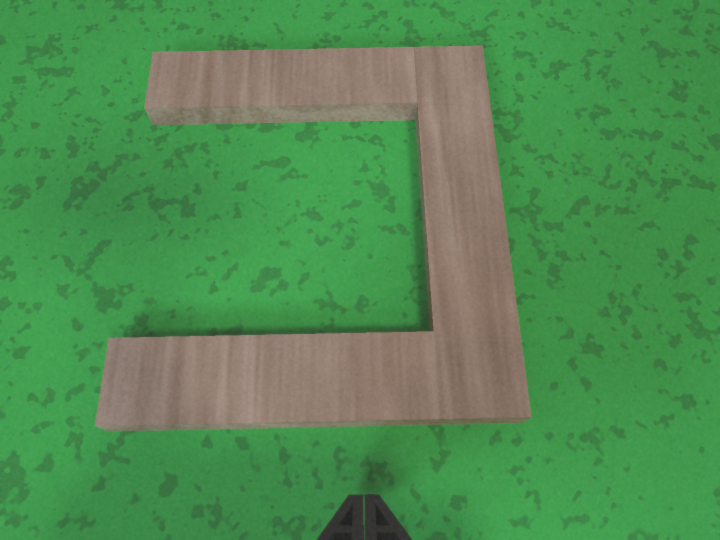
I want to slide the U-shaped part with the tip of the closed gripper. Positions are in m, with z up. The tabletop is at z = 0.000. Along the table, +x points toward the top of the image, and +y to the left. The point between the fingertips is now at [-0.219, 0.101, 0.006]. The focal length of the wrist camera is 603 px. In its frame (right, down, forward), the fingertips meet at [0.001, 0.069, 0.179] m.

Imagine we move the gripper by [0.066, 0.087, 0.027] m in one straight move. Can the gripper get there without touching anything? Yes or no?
Yes
